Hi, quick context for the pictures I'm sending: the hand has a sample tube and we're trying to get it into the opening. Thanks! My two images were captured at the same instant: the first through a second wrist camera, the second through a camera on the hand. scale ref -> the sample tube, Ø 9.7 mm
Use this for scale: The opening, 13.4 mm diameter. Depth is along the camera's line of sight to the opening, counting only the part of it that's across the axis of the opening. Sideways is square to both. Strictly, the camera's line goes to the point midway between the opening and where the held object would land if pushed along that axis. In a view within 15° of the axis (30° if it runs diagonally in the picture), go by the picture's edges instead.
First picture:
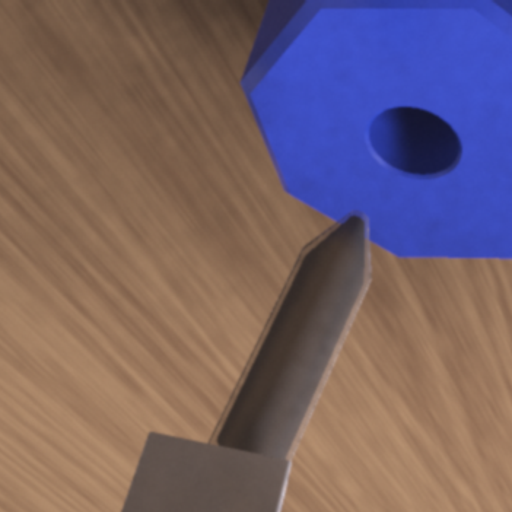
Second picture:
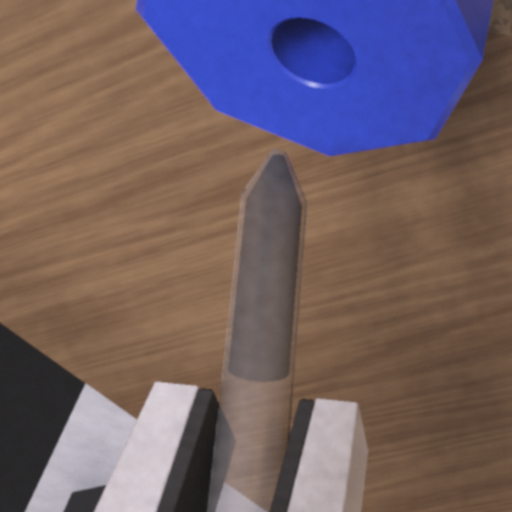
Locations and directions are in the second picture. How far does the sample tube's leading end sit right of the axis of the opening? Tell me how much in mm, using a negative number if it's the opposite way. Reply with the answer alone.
0.0

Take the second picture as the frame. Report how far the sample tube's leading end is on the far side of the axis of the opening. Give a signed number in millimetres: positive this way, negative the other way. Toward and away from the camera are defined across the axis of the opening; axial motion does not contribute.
5.4

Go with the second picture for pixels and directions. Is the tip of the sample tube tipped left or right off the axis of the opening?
left

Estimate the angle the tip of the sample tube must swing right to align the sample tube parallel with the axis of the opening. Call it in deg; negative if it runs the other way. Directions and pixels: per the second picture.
10

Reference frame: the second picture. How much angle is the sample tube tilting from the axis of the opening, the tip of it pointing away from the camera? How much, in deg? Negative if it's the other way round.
-6

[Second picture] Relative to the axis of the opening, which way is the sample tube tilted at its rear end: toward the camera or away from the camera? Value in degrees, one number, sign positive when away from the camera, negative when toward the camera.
6

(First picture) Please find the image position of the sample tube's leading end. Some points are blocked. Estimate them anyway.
[359, 216]

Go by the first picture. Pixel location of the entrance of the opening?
[413, 144]

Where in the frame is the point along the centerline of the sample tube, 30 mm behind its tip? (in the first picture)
[274, 400]

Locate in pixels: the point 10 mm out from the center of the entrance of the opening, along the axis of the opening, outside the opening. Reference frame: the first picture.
[403, 193]

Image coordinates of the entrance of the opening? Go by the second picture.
[312, 54]

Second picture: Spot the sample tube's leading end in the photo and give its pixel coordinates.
[278, 153]

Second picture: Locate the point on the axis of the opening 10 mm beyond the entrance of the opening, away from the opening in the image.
[298, 95]

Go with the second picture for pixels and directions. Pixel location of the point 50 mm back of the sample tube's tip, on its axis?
[251, 455]

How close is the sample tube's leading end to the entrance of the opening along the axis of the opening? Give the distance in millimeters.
18.1 mm

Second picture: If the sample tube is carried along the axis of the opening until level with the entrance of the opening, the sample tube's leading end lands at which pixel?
[304, 76]

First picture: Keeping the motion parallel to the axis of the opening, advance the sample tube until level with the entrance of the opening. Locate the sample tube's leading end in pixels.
[381, 124]

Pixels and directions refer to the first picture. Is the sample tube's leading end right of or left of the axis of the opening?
left

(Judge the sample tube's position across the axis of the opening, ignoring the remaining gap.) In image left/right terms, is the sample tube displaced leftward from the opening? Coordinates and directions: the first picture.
Yes
